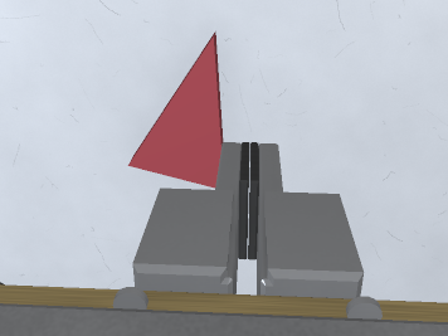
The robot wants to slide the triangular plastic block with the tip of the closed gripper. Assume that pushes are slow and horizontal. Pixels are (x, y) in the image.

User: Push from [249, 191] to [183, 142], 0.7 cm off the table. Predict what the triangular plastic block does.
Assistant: It slides, and turns clockwise by about 25° (seen from above).

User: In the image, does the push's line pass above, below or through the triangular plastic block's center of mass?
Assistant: Below it

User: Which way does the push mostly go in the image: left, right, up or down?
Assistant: left
